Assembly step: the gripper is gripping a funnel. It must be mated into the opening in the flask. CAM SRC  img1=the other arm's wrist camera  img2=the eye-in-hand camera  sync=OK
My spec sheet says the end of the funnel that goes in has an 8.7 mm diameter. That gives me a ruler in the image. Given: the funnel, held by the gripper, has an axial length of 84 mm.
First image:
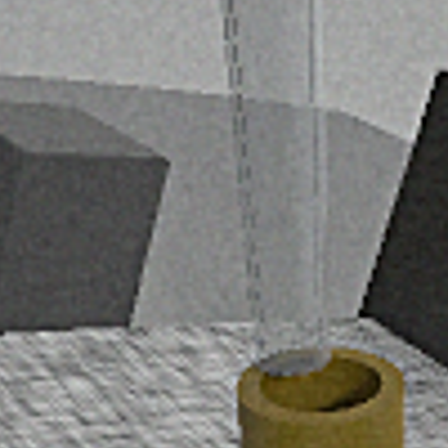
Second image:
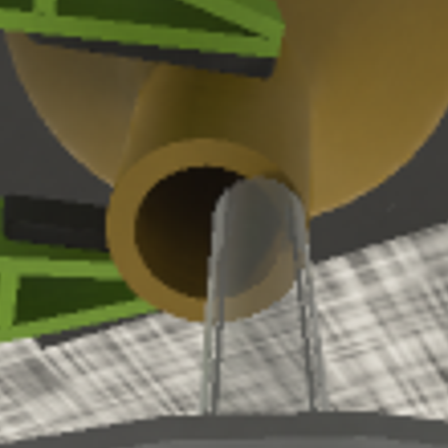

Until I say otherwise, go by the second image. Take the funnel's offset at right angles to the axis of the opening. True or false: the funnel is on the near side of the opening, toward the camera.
True
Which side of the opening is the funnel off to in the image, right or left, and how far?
Right, 4 mm
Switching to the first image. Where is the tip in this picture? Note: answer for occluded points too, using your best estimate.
[292, 360]
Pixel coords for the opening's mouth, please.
[320, 383]
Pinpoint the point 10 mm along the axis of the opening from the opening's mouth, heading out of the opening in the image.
[317, 283]
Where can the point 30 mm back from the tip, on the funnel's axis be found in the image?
[274, 45]
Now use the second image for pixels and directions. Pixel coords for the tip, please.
[259, 219]
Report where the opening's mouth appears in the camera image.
[208, 234]
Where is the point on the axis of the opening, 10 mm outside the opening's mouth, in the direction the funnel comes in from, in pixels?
[199, 297]
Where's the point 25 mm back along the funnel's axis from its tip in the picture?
[263, 394]
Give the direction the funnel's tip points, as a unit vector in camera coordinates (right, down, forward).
[-0.05, -0.56, 0.83]
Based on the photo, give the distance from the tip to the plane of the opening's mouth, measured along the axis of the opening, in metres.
0.001 m
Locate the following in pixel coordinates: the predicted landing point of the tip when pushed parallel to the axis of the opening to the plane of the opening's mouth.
[259, 215]
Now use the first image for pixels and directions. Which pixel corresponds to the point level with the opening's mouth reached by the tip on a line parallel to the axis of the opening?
[292, 367]
